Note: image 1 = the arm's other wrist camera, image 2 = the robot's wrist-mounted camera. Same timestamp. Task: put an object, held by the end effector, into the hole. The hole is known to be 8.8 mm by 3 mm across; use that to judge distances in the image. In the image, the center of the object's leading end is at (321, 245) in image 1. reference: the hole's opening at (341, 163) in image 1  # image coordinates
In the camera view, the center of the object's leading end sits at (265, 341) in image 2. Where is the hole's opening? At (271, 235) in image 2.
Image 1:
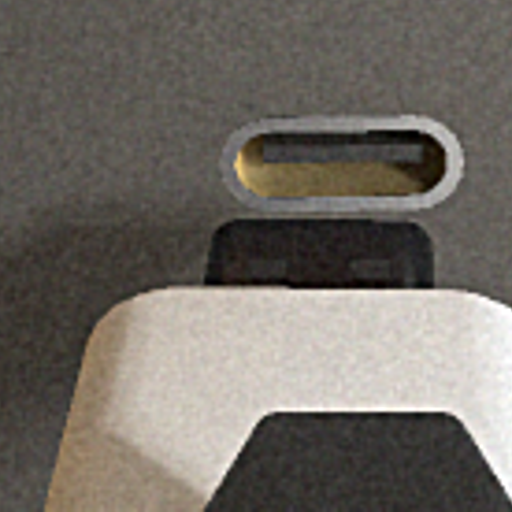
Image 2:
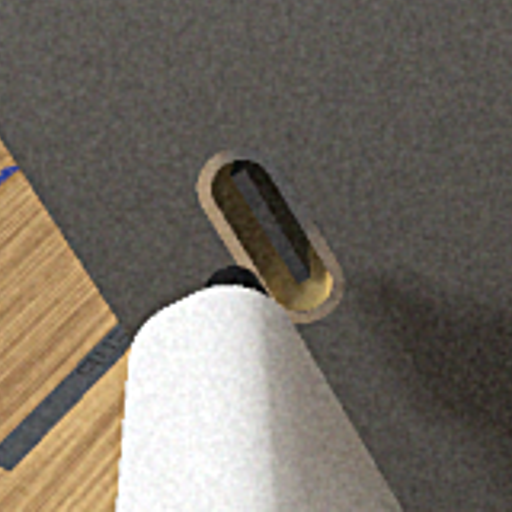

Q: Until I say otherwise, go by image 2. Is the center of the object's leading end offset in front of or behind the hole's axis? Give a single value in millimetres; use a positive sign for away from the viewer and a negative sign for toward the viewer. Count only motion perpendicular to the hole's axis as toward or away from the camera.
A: +0.9
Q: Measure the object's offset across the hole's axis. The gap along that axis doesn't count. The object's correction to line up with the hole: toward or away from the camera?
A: Toward
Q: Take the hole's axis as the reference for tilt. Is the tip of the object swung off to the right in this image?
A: No.
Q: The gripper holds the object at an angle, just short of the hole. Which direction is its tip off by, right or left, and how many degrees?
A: Left, 2 degrees
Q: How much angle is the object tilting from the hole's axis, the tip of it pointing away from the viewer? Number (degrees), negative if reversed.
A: 0
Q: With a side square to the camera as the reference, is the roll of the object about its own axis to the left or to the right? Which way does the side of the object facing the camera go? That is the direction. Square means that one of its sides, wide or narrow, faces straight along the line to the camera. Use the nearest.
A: left
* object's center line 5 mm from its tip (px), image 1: (316, 330)
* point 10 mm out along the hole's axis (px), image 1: (337, 306)
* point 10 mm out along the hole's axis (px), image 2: (274, 359)
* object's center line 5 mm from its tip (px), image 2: (270, 413)
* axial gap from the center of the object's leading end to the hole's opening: 7.3 mm
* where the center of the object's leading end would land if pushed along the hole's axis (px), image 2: (263, 253)
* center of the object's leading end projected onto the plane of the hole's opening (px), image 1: (326, 146)
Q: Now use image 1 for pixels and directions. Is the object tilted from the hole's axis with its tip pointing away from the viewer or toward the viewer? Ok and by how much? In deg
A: toward, 2°
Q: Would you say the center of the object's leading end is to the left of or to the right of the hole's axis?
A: left
